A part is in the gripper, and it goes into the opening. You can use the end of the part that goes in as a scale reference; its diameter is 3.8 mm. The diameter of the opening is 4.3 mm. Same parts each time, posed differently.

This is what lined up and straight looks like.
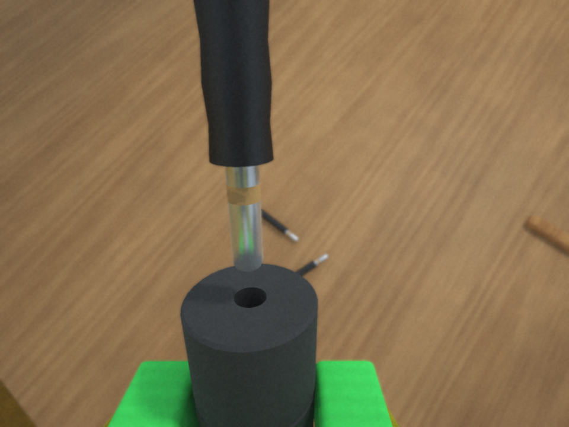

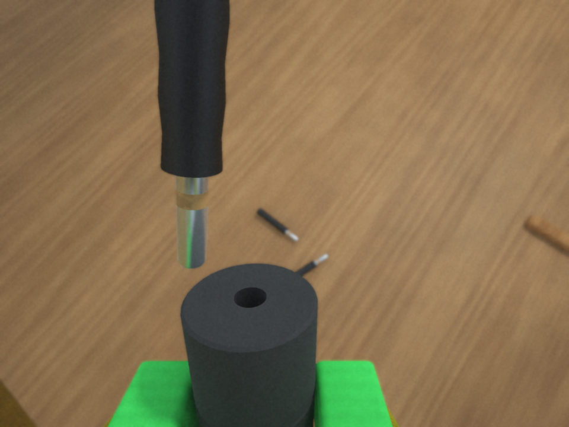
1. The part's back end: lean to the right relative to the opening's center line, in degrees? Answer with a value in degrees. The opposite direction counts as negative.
7
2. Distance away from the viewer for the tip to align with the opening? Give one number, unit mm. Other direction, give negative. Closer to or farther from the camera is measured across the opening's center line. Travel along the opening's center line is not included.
-4.7
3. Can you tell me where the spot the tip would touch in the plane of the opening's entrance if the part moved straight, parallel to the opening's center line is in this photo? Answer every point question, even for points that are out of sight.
(195, 284)

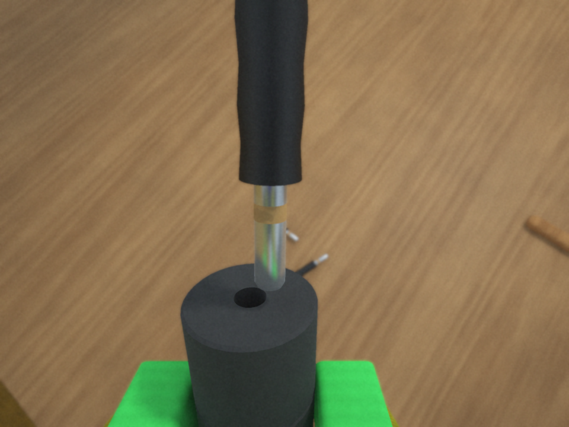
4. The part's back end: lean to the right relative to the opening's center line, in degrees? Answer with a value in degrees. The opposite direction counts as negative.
2
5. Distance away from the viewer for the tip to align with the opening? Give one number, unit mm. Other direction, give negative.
1.5
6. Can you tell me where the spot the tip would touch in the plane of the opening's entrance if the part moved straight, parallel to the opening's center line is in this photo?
(270, 302)

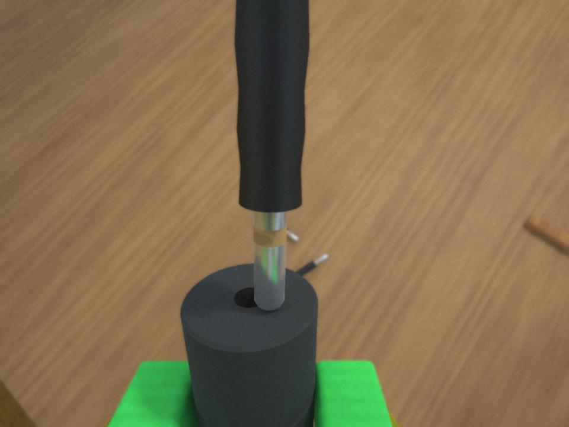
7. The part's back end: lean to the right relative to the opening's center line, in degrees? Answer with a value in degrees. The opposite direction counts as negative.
2
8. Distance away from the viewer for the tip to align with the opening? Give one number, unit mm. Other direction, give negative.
2.0
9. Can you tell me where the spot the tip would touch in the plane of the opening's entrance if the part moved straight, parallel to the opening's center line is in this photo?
(269, 305)

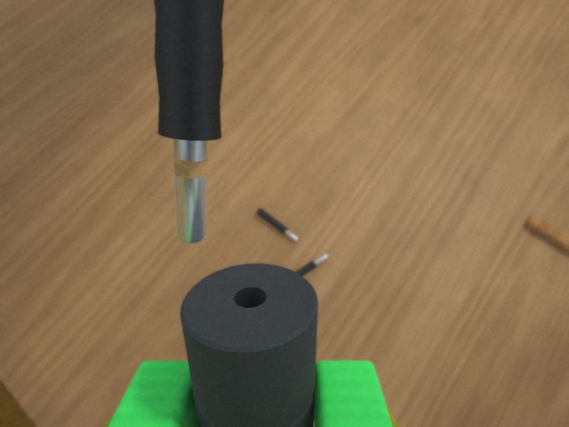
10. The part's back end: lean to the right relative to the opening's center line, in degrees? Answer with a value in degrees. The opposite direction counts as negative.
6
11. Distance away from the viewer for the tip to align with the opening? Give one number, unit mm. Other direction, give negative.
-4.9
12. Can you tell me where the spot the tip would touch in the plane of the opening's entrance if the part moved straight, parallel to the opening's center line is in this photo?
(197, 283)

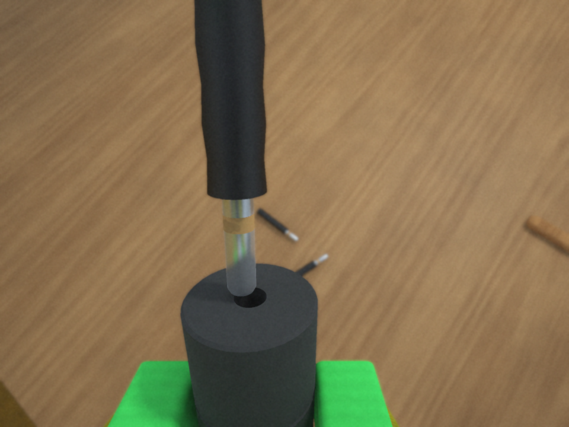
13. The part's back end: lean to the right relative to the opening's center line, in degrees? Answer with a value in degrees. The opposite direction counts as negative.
1
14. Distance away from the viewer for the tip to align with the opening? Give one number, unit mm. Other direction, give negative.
-0.6
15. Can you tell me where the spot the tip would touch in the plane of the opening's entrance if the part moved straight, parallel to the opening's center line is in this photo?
(242, 295)

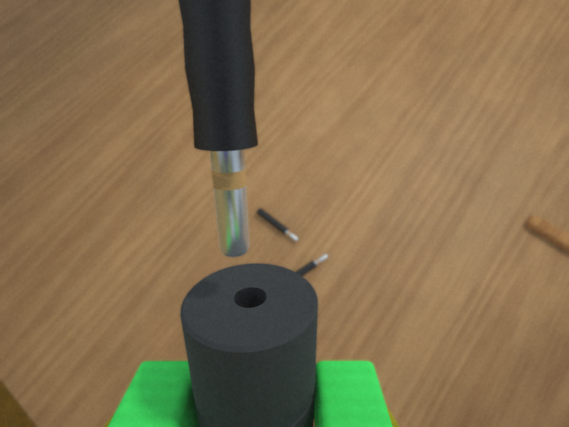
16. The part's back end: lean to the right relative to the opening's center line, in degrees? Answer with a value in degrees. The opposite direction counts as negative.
0
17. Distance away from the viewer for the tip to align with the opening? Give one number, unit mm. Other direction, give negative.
-1.4
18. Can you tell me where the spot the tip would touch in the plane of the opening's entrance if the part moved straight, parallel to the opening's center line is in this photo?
(238, 291)

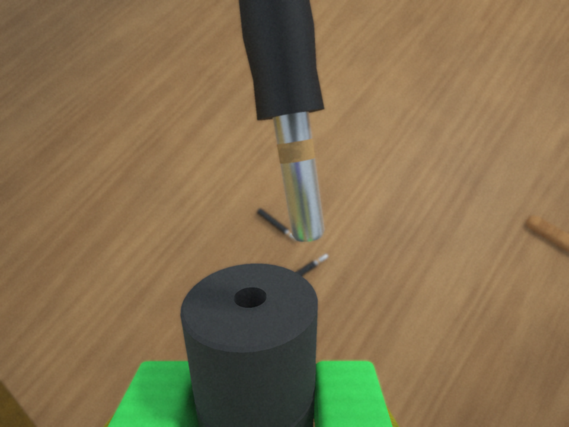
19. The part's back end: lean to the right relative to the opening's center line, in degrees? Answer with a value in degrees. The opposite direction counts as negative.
-8
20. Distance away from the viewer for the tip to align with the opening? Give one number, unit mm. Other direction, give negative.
2.4
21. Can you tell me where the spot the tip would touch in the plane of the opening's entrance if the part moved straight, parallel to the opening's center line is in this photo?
(307, 307)
